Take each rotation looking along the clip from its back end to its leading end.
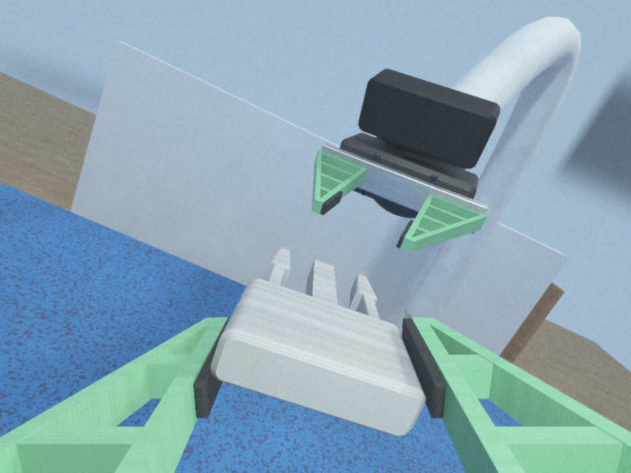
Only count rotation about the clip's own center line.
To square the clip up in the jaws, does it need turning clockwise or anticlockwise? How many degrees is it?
Anticlockwise, 20°
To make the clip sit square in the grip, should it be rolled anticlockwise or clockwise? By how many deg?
Anticlockwise, 20°
